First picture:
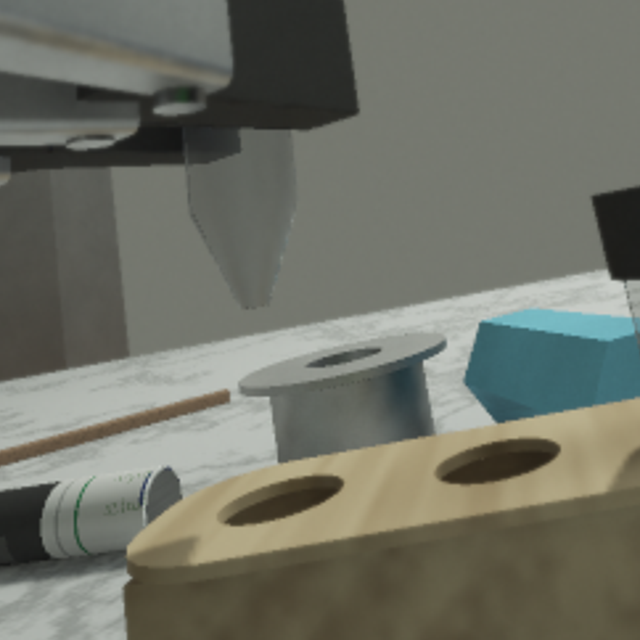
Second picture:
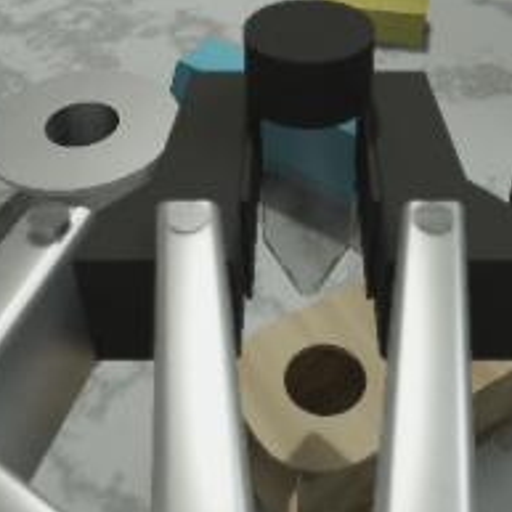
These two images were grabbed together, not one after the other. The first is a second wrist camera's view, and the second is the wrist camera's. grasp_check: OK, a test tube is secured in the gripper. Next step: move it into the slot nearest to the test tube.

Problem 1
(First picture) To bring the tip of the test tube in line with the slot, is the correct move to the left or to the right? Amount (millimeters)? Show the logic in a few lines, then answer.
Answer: Lower end at [255, 307], slot at [281, 498]
Gap along the axis ≈ 22.3 mm
Pushed straight in, it lands at [279, 489]
Its miss has a component of 0.6 px to the left
Scale that way ≈ 8.48 px/mm
Offset = 0.6 / 8.48 = 0.1 mm
Answer: 0.1 mm right
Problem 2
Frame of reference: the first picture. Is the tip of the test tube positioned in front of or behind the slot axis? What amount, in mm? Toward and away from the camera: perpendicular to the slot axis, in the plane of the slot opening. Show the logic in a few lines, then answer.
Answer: The first picture: lower end at [255, 307], slot at [281, 498]
The second picture: lower end at [307, 288], slot at [325, 378]
Let g be the gap along the axis, d the offset away from the first picture's camera, and s the offset to the right in the first picture
s ≈ -0.1 mm
In the first picture it looks 22.6 mm out along the axis: 0.97 g + 0.25 d = 22.6
In the second picture it looks -3.4 mm across the axis (right is positive): -0.8 d + 0.59 s = -3.4
Solving: g = 22.2 mm, d = 4.2 mm
Answer: 4.2 mm behind
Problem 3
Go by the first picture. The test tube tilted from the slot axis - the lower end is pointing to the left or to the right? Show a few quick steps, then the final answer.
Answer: Lower end at [255, 307]
20 mm back along its center line: [240, 157]
If it were straight, that would be at [234, 157]
The difference has a component of 5.6 px to the right
At about 7.49 px/mm, that's 5.6 / 7.49 = 0.7 mm
Its upper end leans asin(0.7 / 20) = 2° that way, so its lower end points to the left
Answer: Left
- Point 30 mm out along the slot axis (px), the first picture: [247, 247]
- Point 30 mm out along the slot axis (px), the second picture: [328, 269]
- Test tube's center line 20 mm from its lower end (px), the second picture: [308, 198]
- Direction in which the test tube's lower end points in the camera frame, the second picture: [0.00, 0.81, 0.58]
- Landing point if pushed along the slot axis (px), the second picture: [307, 366]
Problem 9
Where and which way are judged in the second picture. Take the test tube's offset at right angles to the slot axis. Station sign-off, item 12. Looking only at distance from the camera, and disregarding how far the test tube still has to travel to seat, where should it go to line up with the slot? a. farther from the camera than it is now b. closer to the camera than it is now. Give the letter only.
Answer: b
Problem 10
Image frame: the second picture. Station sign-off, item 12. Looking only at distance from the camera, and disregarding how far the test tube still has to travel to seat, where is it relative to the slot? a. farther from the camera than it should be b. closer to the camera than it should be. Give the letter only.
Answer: a
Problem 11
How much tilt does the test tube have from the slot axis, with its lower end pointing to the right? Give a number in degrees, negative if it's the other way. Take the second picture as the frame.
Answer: 0
